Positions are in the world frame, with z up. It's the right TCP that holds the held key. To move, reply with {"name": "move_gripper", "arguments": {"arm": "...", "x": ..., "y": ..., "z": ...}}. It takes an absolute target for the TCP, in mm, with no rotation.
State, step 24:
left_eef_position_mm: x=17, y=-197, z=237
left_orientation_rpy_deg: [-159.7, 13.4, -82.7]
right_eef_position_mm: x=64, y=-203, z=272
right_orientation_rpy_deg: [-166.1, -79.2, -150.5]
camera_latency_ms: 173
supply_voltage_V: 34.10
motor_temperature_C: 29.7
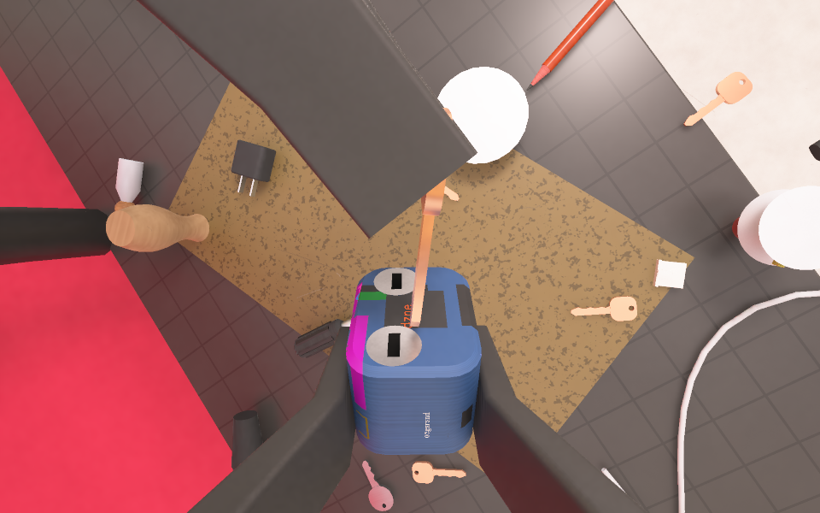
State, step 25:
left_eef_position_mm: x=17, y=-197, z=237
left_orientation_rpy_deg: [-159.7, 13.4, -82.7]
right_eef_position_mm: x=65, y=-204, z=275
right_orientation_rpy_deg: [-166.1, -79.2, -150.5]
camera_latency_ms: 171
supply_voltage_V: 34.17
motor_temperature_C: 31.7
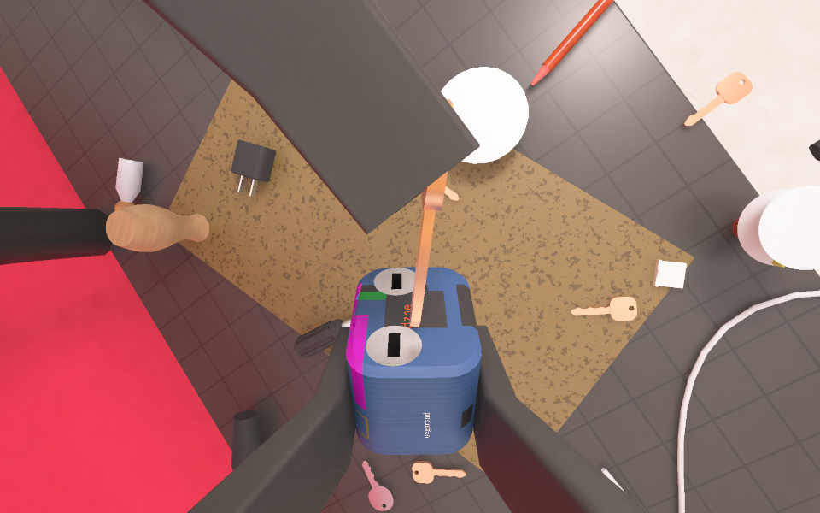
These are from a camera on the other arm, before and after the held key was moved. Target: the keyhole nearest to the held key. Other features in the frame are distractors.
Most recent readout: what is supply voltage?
34.17 V
